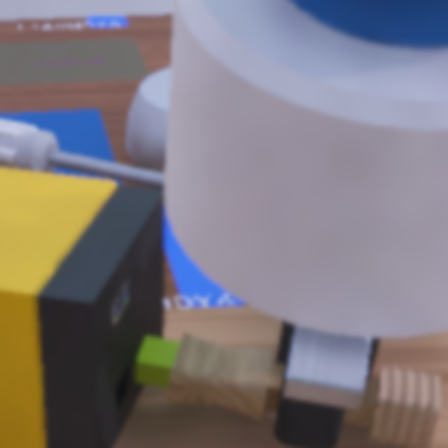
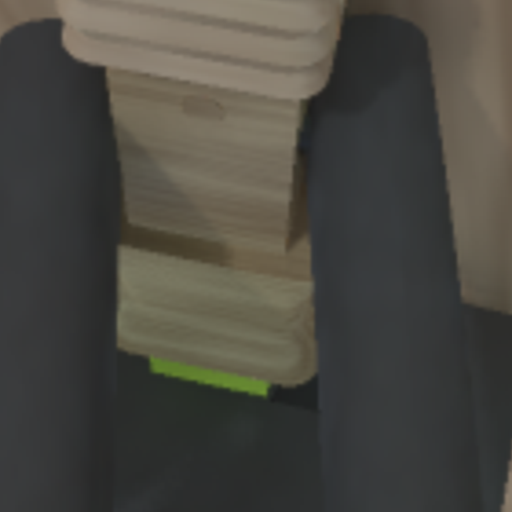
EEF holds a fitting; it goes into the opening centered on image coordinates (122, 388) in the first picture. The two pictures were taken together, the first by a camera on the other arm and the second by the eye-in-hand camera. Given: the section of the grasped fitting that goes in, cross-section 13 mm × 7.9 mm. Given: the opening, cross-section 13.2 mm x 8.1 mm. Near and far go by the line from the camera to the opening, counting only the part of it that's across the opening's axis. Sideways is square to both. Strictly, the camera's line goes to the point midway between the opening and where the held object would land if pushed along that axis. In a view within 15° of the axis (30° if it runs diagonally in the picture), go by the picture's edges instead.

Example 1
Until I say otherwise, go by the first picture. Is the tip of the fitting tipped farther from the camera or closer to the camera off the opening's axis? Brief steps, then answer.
If it were straight, the fitting would be seen about 77° from end-on
It's seen about 83° from end-on
Its tail end leans 83 - 77 = 6° farther from the camera, so its tip points closer to the camera
=> closer

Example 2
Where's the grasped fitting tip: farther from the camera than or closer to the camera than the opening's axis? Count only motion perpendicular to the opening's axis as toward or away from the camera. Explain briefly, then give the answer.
The first picture: tip at (139, 360), opening at (122, 388)
The second picture: tip at (217, 353), opening at (335, 380)
Let g be the gap along the axis, d the offset away from the first picture's camera, and s the offset downward in the first picture
s ≈ -7.9 mm
In the first picture it looks 3.5 mm out along the axis: 0.97 g + 0.24 d = 3.5
In the second picture it looks -12.9 mm across the axis (right is positive): -0.96 d + 0.3 s = -12.9
Solving: g = 0.9 mm, d = 11.0 mm
=> farther

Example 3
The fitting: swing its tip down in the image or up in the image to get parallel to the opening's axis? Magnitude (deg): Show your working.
Tip at (139, 360)
50 mm back along its center line: (327, 393)
If it were straight, that would be at (327, 388)
The difference has a component of 4.8 px down in the image
At about 3.85 px/mm, that's 4.8 / 3.85 = 1.2 mm
Its tail end leans asin(1.2 / 50) = 1° that way, so its tip points up in the image
=> down, 1 degree

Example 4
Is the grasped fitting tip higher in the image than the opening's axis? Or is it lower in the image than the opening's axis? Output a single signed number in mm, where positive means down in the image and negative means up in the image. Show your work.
Tip at (139, 360), opening at (122, 388)
Gap along the axis ≈ 0.8 mm
Pushed straight in, it lands at (137, 360)
Its miss has a component of 30.2 px up in the image
Scale that way ≈ 3.82 px/mm
Offset = 30.2 / 3.82 = 7.9 mm
=> -7.9
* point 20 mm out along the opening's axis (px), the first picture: (198, 400)
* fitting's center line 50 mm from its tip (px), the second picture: (214, 99)
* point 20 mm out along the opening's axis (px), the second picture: (365, 327)
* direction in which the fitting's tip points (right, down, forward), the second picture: [0.00, 0.50, 0.86]
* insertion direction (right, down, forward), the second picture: [-0.05, 0.42, 0.91]
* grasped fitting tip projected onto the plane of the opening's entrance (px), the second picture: (217, 355)
